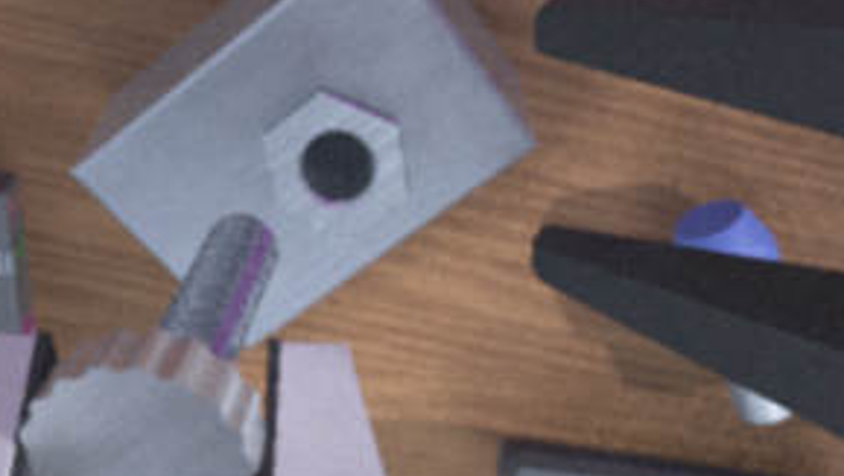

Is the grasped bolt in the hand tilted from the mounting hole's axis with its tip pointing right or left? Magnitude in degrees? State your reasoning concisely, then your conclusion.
Tip at (244, 244)
30 mm back along its center line: (178, 385)
If it were straight, that would be at (211, 386)
The difference has a component of 33.6 px left
At about 11.41 px/mm, that's 33.6 / 11.41 = 2.9 mm
Its back end leans asin(2.9 / 30) = 6° that way, so its tip points right
Answer: right, 6 degrees

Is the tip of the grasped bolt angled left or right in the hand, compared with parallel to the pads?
right
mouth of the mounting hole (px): (337, 169)
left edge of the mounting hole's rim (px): (300, 161)
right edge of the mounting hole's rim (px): (373, 176)
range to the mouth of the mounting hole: 16.0 cm
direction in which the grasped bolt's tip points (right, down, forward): [0.01, -0.59, 0.81]
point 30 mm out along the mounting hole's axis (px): (327, 274)
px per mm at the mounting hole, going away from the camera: 7.5
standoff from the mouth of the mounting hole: 23.5 mm
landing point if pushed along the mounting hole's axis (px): (262, 164)
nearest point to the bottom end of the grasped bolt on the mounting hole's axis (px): (329, 248)
